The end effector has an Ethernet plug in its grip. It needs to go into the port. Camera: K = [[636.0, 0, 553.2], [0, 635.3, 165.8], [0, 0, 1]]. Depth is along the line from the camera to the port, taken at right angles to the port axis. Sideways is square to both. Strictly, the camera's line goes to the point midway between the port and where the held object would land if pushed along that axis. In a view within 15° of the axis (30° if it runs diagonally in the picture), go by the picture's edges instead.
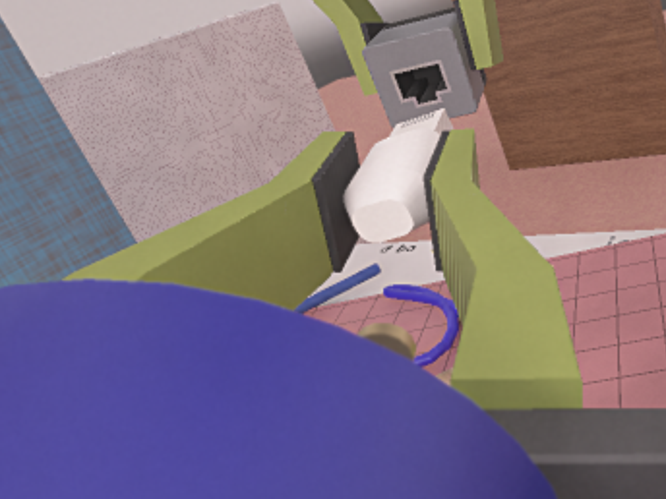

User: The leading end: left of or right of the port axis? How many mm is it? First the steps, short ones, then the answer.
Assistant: Leading end at [426, 128], port at [420, 81]
Gap along the axis ≈ 24.9 mm
Pushed straight in, it lands at [445, 89]
Its miss has a component of 25.6 px right
Scale that way ≈ 3.98 px/mm
Offset = 25.6 / 3.98 = 6.4 mm
So: Right, 6.4 mm
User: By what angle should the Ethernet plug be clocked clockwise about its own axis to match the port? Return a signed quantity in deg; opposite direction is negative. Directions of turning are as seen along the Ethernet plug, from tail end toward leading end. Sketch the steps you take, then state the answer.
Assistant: Across its leading end, its midline runs from [418, 111] to [434, 145]
Matched to the port, that would run from [420, 111] to [433, 145]
So it's rolled about 6° counterclockwise
So: 6
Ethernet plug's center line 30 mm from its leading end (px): [394, 196]
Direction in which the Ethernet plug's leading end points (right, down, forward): [0.02, -0.46, 0.89]
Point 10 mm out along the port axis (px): [412, 95]
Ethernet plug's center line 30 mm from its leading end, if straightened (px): [394, 196]
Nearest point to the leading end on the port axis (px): [397, 120]
